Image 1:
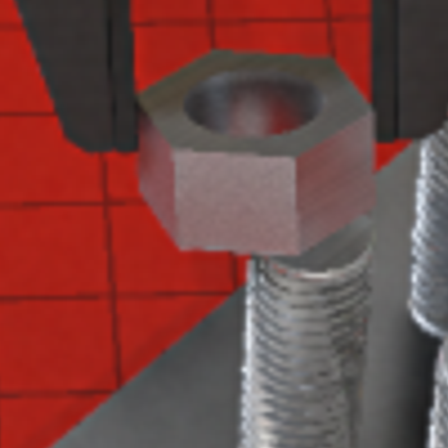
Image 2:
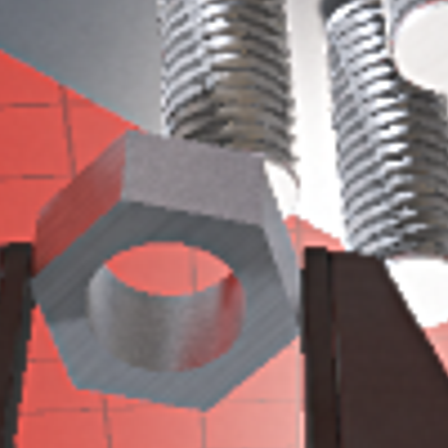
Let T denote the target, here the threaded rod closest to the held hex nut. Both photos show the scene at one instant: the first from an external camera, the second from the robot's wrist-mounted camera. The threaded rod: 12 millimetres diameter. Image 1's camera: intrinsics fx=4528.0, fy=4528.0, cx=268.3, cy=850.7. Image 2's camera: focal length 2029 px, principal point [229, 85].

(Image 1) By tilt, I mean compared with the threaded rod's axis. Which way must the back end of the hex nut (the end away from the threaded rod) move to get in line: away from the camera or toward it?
Toward it
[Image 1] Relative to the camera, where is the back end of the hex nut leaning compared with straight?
Away from the camera
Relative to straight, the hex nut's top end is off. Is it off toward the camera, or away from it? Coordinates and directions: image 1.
away
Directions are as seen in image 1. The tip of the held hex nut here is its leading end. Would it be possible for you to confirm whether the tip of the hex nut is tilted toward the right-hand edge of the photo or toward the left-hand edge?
It is tilted toward the right-hand edge.
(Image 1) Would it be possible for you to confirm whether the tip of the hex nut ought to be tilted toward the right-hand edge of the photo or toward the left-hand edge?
It ought to be tilted toward the left-hand edge.
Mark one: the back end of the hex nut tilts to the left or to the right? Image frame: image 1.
left
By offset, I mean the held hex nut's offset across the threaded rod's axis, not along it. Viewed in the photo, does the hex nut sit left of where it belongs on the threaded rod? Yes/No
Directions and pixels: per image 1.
Yes
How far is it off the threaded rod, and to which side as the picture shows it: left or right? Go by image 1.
5.5 mm to the left
